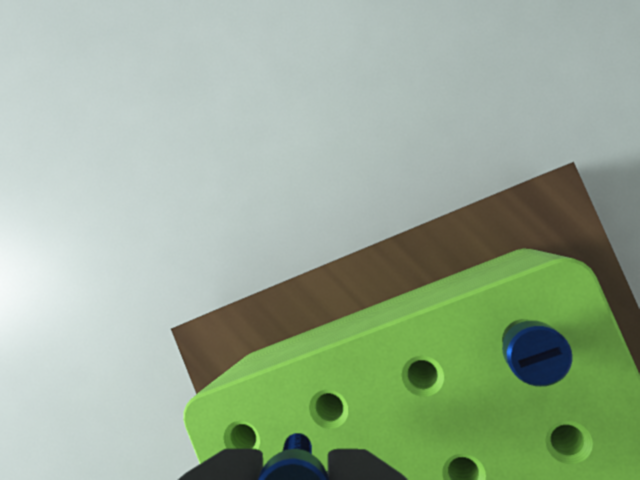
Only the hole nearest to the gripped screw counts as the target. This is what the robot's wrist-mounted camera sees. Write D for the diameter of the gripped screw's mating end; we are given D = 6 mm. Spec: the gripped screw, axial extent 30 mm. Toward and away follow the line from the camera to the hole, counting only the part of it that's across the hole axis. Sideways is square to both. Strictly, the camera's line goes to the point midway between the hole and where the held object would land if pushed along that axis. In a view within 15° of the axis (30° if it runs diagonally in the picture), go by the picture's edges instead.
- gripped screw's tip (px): [297, 447]
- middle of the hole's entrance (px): [328, 409]
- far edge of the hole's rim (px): [322, 421]
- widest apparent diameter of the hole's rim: 30 px
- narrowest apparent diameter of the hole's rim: 27 px
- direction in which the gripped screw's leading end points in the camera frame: [-0.01, 0.16, 0.99]
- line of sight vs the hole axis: 23°
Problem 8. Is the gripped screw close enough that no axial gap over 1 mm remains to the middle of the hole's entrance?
no
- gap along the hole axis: 13 mm
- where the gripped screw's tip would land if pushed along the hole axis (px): [311, 422]
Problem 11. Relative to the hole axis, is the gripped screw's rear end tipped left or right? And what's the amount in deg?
6° right
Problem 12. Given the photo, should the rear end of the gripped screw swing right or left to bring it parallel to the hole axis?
left
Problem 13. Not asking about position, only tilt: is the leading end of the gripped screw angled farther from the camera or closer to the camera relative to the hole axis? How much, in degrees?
15° farther
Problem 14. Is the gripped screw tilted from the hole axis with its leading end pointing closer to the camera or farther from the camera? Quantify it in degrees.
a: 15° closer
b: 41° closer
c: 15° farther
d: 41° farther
c
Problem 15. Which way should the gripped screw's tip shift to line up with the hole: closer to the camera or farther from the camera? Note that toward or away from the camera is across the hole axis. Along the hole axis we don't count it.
closer
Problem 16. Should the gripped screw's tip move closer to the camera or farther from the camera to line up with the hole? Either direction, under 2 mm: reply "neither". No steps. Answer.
closer
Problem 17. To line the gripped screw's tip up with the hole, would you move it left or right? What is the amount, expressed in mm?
2 mm right
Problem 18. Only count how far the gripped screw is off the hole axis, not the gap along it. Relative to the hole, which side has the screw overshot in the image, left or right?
Left
